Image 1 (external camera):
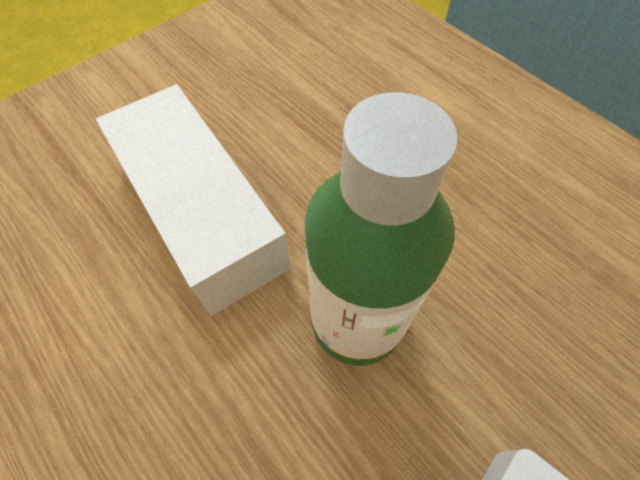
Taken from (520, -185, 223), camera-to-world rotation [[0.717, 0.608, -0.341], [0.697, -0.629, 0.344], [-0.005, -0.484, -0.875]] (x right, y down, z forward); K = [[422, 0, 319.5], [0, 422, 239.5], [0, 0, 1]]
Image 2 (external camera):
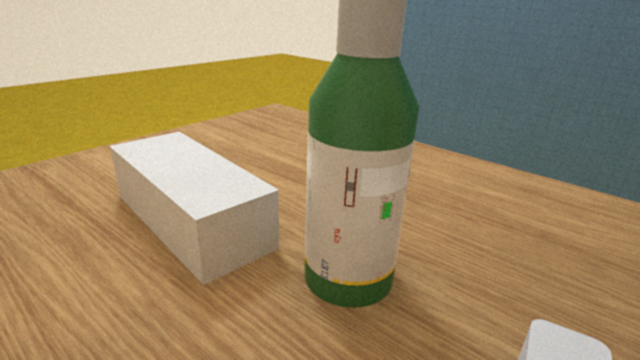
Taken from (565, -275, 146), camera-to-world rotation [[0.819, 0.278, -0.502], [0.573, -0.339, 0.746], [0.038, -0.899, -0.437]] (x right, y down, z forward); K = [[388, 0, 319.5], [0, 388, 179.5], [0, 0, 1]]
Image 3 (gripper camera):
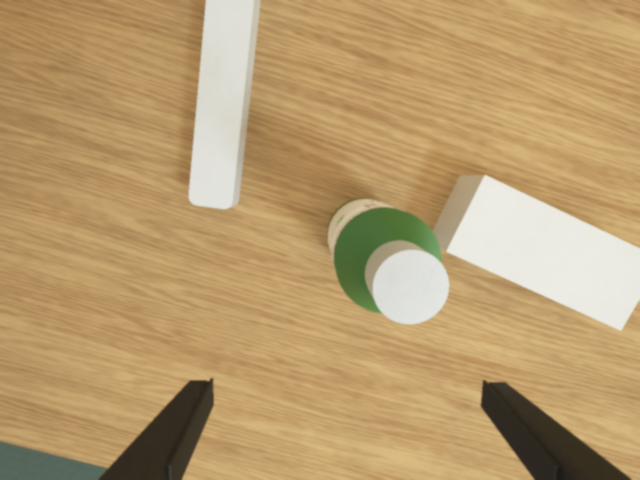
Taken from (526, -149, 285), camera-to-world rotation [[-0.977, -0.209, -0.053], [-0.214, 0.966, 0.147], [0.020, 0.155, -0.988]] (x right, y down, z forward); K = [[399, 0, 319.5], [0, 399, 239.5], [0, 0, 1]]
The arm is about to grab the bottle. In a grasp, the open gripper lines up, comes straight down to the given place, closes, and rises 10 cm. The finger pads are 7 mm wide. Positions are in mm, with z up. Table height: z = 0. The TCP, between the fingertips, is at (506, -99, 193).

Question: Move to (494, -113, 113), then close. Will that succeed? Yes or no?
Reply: Yes

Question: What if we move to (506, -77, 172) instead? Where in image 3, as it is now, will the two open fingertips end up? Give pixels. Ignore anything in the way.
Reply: (217, 422) and (433, 423)

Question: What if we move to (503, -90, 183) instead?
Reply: (226, 405) and (467, 407)
